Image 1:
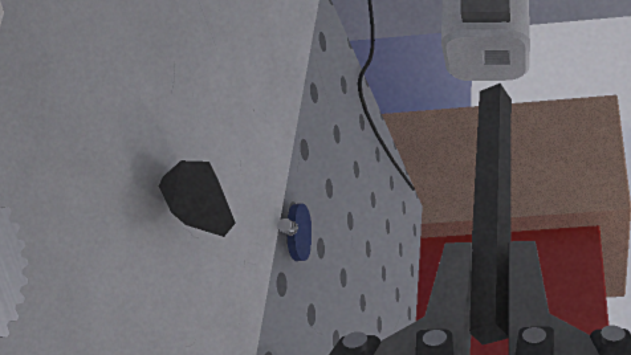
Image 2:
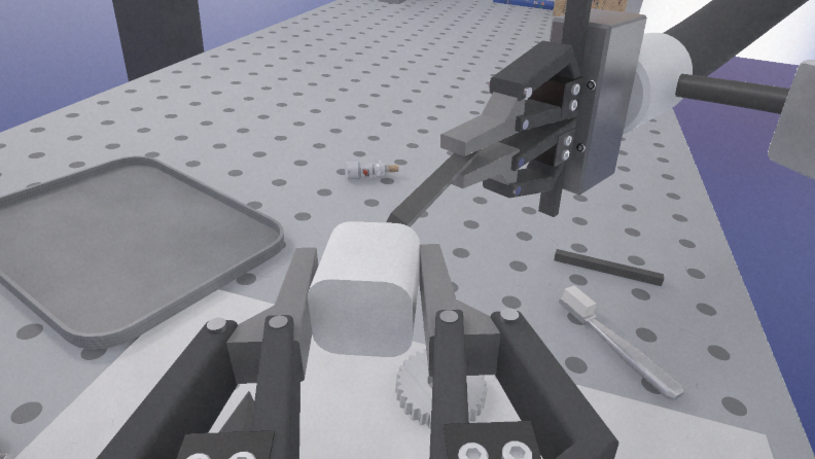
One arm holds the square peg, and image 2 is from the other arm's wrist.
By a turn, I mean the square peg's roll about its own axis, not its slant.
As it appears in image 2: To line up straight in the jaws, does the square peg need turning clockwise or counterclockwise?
Counterclockwise
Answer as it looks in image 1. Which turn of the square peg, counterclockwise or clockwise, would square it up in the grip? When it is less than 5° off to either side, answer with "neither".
Clockwise
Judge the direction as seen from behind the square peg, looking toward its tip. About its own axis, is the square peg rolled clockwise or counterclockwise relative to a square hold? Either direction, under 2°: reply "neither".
Counterclockwise
